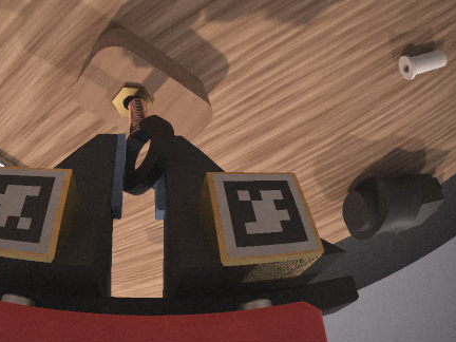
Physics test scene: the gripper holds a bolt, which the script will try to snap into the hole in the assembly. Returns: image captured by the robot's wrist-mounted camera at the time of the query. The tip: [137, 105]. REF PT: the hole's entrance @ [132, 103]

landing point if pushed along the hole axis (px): [137, 103]
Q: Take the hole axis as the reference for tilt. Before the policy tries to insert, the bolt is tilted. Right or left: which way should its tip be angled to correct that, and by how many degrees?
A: Right, 4 degrees
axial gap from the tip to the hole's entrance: 1.3 mm
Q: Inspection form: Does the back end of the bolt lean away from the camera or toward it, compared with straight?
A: The back end leans 3° toward the camera.
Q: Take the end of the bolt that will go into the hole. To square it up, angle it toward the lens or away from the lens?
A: Toward the lens
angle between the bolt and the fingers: 5°
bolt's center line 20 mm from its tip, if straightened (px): [135, 147]
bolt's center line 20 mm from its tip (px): [141, 144]
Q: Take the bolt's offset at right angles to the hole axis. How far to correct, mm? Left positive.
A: 1.6 mm
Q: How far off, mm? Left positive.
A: -1.6 mm
